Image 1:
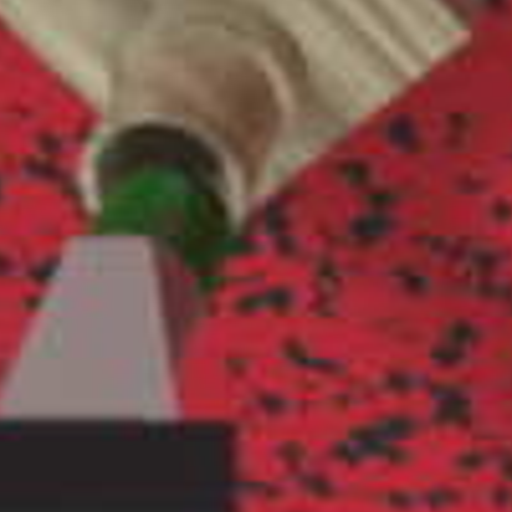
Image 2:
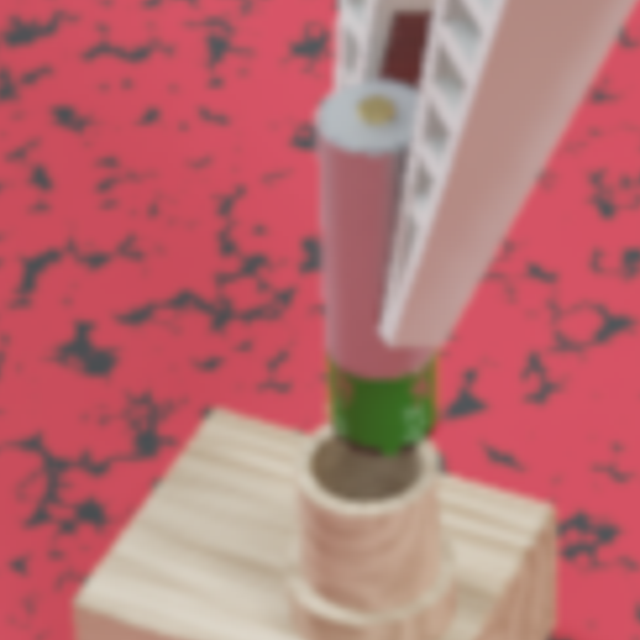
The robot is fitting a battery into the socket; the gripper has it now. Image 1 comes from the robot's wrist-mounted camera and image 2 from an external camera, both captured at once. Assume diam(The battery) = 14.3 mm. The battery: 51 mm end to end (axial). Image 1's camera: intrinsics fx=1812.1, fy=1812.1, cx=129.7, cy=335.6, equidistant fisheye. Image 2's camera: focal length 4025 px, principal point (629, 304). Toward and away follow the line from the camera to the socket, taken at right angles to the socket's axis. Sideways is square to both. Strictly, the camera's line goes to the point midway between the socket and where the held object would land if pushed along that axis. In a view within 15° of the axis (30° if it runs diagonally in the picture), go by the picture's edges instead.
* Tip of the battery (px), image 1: (167, 224)
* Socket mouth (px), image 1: (162, 185)
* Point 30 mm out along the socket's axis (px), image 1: (79, 341)
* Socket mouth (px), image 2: (366, 464)
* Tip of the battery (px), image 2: (384, 420)
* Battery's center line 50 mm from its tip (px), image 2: (376, 114)
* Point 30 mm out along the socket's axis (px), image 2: (359, 288)
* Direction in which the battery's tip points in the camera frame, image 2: [-0.02, 0.76, 0.65]
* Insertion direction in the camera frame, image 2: [-0.01, 0.76, 0.65]
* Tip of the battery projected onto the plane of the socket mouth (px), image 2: (385, 461)
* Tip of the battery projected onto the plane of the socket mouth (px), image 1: (184, 190)

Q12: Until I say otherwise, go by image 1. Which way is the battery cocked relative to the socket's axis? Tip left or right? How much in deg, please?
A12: 0°

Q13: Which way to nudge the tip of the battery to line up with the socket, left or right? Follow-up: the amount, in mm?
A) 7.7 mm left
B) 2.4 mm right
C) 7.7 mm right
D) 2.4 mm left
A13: D
